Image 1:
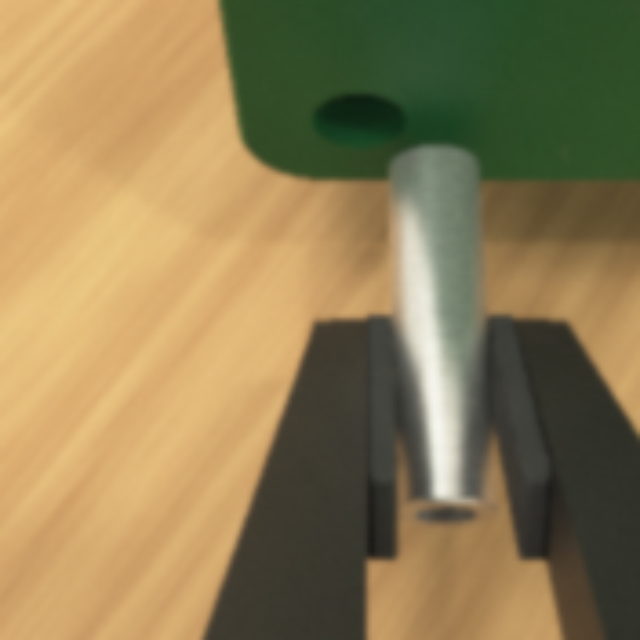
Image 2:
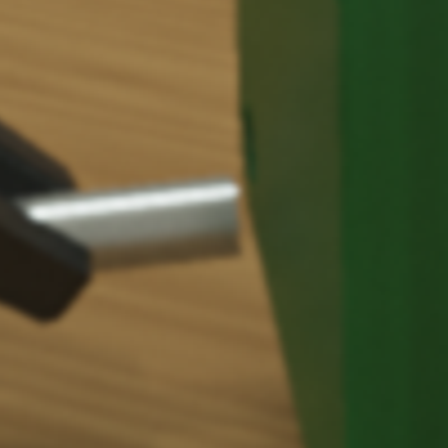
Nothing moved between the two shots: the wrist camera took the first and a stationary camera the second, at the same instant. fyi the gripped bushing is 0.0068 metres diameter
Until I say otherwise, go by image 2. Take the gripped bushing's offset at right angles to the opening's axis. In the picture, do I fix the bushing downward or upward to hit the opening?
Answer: Fix it upward in the picture.

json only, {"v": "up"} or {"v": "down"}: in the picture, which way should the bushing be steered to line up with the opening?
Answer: {"v": "up"}

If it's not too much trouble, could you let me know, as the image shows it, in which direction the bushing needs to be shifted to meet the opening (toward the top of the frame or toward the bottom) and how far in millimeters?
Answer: Toward the top of the frame, 6 mm

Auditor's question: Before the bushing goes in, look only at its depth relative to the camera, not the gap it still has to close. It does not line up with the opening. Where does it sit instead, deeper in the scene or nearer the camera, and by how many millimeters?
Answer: Nearer the camera, 3 mm

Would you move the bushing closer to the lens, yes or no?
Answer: No

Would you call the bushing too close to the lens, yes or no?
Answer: Yes
